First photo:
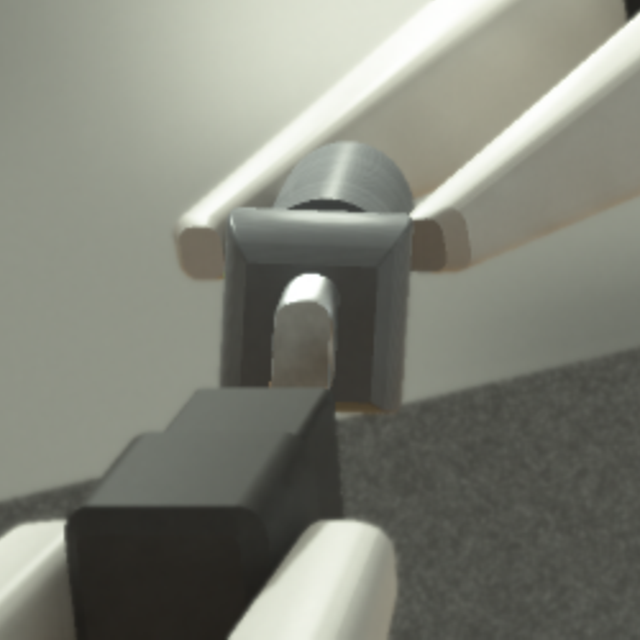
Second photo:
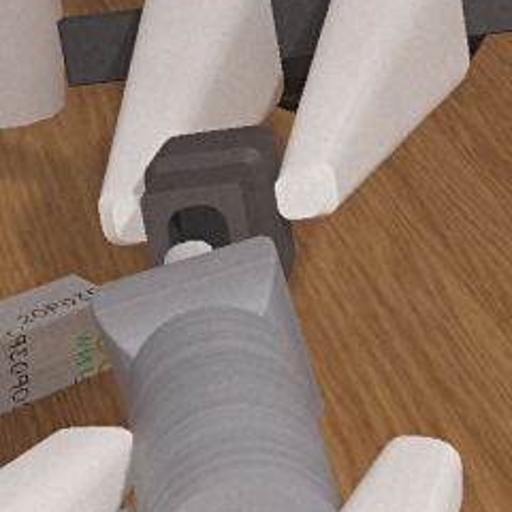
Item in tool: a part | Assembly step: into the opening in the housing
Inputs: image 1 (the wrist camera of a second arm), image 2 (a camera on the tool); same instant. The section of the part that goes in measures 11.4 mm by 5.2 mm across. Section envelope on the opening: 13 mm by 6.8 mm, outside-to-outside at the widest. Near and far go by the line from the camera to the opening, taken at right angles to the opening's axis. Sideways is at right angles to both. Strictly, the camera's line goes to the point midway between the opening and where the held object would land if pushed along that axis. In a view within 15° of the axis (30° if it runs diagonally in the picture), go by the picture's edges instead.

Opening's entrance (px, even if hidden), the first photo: (271, 486)
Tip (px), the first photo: (300, 358)
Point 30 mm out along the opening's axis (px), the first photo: (366, 339)
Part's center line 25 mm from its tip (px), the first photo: (323, 289)
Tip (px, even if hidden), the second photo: (198, 286)
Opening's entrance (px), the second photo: (202, 258)
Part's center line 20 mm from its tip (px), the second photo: (213, 368)
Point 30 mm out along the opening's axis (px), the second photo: (155, 350)
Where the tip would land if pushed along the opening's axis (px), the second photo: (224, 232)
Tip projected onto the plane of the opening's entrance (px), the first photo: (232, 455)
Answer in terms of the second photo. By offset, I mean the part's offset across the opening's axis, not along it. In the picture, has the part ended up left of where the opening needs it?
No
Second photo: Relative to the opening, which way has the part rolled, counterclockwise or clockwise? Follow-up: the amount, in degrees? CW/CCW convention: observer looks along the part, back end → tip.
6 degrees counterclockwise
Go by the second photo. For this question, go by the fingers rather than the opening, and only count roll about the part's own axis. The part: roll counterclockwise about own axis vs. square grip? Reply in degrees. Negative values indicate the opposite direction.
11
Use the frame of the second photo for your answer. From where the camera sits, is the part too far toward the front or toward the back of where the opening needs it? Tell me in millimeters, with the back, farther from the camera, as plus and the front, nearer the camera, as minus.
-4.0 mm
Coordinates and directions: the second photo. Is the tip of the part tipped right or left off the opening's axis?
Left
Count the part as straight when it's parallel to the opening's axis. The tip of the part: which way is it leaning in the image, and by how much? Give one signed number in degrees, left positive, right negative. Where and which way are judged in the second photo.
14°
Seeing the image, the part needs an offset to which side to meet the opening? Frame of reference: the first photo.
The right
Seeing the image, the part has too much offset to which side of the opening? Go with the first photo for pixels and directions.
The left
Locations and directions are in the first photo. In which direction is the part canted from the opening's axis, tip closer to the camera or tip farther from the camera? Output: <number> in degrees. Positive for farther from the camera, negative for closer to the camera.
-13
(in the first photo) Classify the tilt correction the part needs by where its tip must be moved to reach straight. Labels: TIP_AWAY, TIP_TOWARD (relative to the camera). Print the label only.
TIP_AWAY
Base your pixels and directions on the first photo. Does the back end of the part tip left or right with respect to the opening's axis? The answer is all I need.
Left
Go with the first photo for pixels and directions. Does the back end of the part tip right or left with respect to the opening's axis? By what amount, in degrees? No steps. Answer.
5 degrees left
